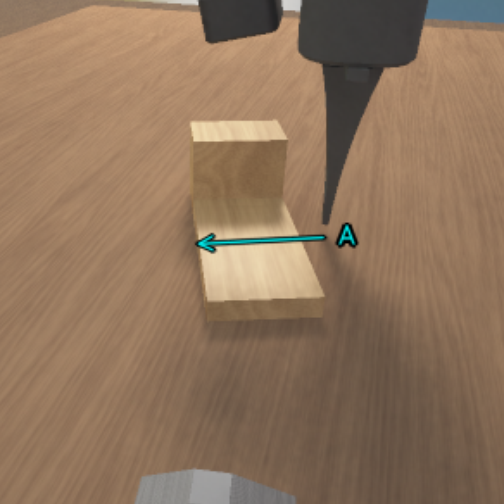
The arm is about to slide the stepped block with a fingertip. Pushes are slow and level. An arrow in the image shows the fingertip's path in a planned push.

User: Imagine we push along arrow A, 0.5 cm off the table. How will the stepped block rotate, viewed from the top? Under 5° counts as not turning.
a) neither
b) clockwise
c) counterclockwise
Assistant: b
